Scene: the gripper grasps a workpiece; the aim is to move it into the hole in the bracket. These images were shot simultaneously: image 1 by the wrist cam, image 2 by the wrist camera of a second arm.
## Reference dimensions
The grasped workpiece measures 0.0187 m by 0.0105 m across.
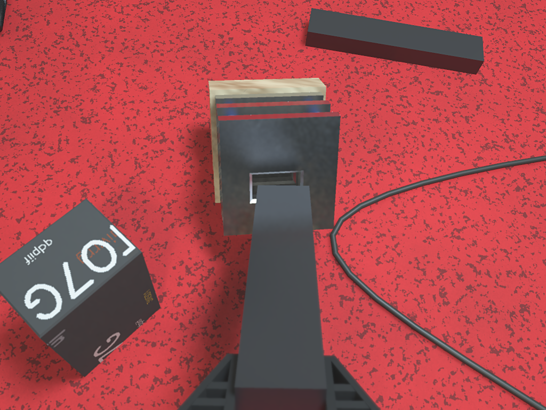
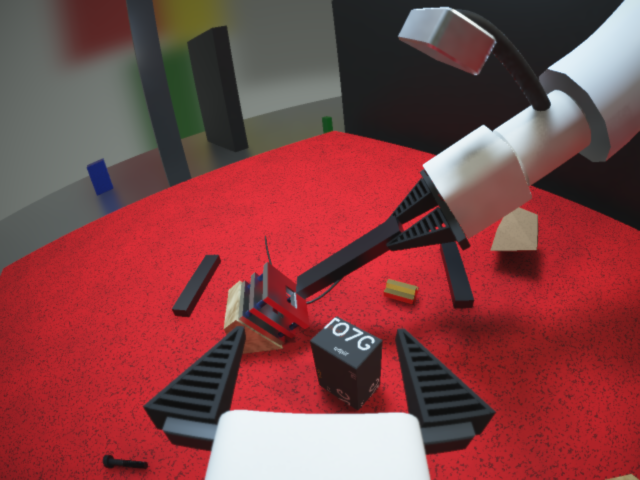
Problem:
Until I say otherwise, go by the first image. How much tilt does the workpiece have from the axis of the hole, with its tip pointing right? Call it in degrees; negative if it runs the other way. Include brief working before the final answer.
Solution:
Tip at (283,198)
50 mm back along its center line: (282,276)
If it were straight, that would be at (309,274)
The difference has a component of 26.6 px left
At about 3.5 px/mm, that's 26.6 / 3.5 = 7.6 mm
Its rear end leans asin(7.6 / 50) = 9° that way, so its tip points right
=> 9
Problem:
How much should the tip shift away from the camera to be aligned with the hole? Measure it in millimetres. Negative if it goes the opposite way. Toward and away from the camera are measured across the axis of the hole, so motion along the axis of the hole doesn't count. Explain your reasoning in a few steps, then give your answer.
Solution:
The first image: tip at (283,198), hole at (276,186)
The second image: tip at (300,288), hole at (291,296)
Let g be the gap along the axis, d the offset away from the first image's camera, and s the offset to the right in the first image
s ≈ 1.0 mm
In the first image it looks 4.8 mm out along the axis: 0.44 g + 0.9 d = 4.8
In the second image it looks 10.5 mm out along the axis: 0.9 g + 0.34 d + 0.27 s = 10.5
Solving: g = 11.5 mm, d = -0.3 mm
=> 0.3
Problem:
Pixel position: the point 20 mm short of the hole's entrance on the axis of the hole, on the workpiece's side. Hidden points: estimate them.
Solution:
(284,210)
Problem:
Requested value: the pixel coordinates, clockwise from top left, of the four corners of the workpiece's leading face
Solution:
(257,185), (309,185), (308,211), (258,210)
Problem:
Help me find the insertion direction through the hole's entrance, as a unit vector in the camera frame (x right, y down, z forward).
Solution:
[-0.14, -0.45, 0.88]
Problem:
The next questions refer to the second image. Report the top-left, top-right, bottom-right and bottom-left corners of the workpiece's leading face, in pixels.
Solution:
(296,276), (305,283), (304,299), (295,293)
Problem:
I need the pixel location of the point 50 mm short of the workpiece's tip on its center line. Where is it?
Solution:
(349,258)
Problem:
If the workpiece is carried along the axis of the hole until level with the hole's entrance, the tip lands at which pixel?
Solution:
(290,295)
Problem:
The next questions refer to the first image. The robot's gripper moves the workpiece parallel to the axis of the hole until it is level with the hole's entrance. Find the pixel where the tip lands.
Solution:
(278,185)
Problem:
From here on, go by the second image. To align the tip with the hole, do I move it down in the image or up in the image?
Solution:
down
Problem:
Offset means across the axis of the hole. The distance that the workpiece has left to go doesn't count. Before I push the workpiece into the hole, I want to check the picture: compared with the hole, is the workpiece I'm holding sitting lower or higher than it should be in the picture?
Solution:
higher
